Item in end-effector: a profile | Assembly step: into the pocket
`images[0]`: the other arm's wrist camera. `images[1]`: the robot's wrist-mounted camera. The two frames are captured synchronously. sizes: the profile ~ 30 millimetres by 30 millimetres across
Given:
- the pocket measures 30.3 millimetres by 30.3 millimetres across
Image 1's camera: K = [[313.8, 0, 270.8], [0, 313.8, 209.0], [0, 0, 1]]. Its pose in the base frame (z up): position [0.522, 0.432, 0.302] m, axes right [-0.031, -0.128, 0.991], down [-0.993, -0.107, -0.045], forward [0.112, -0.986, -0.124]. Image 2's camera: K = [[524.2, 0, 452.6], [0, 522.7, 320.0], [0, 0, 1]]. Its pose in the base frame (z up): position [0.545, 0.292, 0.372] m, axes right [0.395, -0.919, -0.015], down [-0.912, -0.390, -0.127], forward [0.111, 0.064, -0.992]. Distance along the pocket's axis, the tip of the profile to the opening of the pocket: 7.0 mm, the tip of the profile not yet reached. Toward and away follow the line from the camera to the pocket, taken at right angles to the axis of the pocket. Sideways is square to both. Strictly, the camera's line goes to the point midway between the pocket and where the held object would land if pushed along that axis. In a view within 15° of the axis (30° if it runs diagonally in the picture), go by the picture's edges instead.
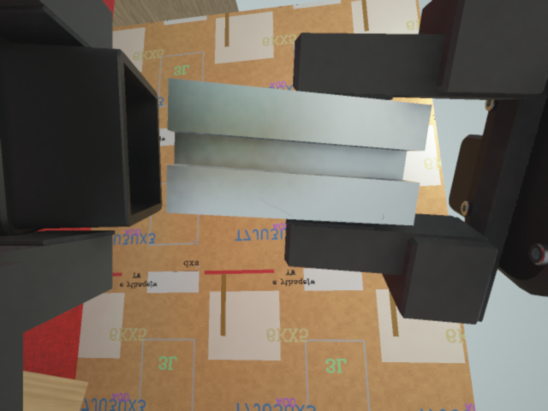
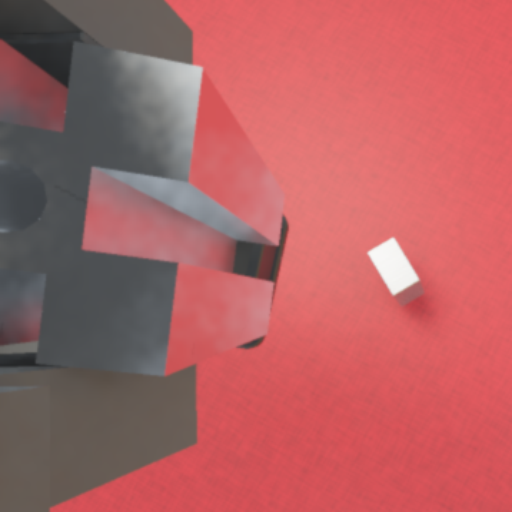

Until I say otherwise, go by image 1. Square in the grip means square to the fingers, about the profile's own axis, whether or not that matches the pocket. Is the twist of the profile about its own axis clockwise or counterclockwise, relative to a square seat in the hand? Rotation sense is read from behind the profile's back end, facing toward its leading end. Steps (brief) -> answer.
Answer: Across its leading end, its midline runs from [177, 202] to [180, 90]
Square in the fingers, that would run from [179, 200] to [178, 90]
So it's rolled about 8° clockwise
Answer: clockwise
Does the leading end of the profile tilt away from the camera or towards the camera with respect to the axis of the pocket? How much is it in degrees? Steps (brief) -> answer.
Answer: If it were straight, the profile would be seen about 82° from end-on
It's seen about 80° from end-on
Its back end leans 82 - 80 = 2° towards the camera, so its leading end points away from the camera
Answer: away, 2°
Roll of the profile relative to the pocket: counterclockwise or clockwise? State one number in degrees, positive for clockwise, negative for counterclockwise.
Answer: -4
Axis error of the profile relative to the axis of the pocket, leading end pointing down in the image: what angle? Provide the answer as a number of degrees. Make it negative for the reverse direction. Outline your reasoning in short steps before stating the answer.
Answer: Leading end at [179, 148]
50 mm back along its center line: [354, 161]
If it were straight, that would be at [353, 150]
The difference has a component of 11.0 px down in the image
At about 3.45 px/mm, that's 11.0 / 3.45 = 3.2 mm
Its back end leans asin(3.2 / 50) = 4° that way, so its leading end points up in the image
Answer: -4
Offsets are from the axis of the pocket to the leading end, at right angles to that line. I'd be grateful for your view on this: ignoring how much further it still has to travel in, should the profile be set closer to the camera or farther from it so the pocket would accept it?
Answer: closer
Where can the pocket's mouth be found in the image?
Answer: [146, 147]
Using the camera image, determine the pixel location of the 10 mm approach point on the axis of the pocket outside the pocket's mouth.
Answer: [187, 148]
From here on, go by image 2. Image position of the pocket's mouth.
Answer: [174, 253]
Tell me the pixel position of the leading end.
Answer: [200, 253]
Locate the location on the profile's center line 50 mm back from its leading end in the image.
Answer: [75, 216]
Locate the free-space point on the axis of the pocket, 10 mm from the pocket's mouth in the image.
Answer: [160, 246]
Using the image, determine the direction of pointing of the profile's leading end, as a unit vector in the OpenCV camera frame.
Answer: [-0.19, -0.04, 0.98]
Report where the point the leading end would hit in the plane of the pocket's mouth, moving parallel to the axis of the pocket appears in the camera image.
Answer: [208, 258]
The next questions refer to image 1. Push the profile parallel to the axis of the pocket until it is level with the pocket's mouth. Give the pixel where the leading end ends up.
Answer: [152, 148]
